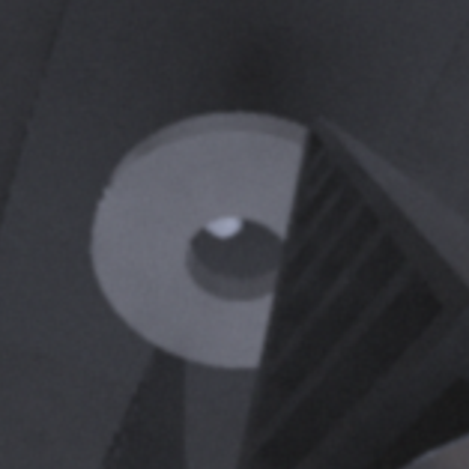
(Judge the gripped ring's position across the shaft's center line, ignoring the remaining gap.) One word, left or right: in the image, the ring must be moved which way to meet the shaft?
left

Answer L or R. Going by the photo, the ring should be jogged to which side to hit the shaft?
L

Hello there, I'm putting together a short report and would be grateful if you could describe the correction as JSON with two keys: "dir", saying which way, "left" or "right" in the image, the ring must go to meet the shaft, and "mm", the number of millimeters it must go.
{"dir": "left", "mm": 3}

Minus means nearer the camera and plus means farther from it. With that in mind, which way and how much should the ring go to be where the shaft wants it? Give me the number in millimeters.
-1 mm
